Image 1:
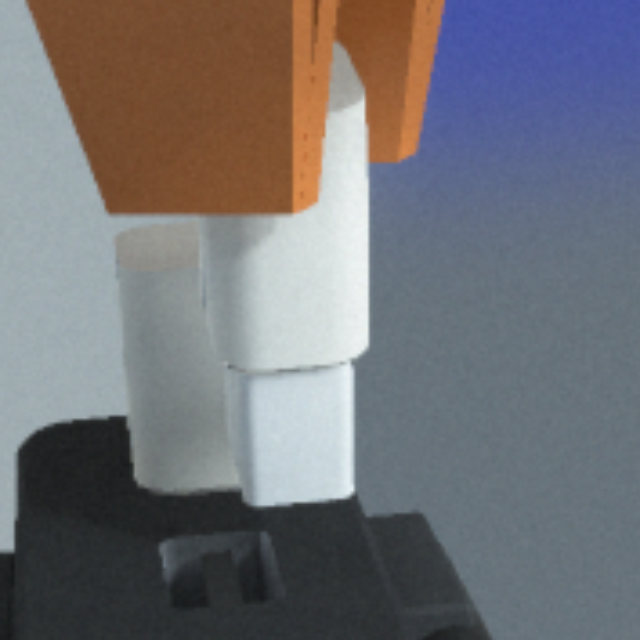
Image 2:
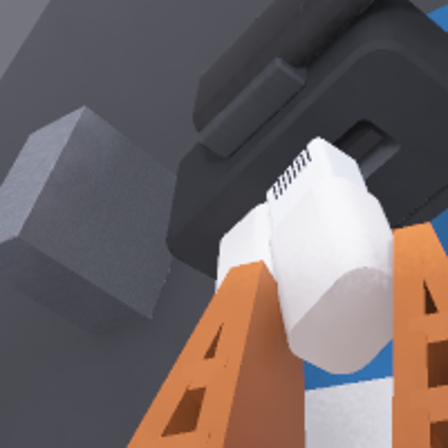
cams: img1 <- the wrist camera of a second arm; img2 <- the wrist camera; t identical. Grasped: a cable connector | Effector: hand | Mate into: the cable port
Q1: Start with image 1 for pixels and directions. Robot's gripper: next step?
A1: Tilt the cable connector's back end 11 degrees farther from the camera, pivoting on its tip. Shift the cable connector 5.3 mm left and 3.7 mm closer to the camera. Then push it straight in.
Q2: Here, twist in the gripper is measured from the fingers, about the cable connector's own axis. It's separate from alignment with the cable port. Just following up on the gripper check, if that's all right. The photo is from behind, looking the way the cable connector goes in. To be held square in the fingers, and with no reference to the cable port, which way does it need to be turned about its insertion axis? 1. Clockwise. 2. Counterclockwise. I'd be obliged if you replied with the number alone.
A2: 1
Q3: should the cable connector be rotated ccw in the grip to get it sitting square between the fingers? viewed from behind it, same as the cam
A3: no
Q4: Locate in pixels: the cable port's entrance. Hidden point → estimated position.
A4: [220, 568]
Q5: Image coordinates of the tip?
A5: [288, 459]
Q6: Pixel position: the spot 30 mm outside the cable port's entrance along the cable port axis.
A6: [189, 154]
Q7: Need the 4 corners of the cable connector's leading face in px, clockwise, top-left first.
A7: [225, 422], [328, 412], [356, 499], [245, 511]
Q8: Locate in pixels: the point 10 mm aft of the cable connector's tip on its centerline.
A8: [284, 338]
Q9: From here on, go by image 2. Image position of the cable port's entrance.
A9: [355, 156]
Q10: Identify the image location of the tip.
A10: [311, 179]
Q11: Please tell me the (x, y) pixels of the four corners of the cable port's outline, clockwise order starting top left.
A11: [306, 167], [363, 116], [403, 145], [347, 194]
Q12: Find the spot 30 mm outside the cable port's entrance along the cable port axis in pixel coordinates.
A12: [372, 319]
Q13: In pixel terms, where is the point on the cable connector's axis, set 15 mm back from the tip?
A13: [330, 243]
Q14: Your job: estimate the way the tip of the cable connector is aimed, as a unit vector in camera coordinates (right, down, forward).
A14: [-0.19, -0.47, 0.86]
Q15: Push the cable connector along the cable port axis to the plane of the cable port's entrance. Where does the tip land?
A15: [310, 150]
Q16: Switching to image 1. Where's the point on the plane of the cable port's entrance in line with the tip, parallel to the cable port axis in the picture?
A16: [293, 541]
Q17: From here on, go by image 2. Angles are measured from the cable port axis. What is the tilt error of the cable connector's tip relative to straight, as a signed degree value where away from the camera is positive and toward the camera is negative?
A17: +8°
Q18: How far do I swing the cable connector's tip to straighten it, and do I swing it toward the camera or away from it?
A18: 8°, toward the camera
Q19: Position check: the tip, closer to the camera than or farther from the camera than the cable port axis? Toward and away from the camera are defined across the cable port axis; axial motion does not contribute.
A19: Closer
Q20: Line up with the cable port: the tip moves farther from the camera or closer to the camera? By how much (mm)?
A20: 1.6 mm farther
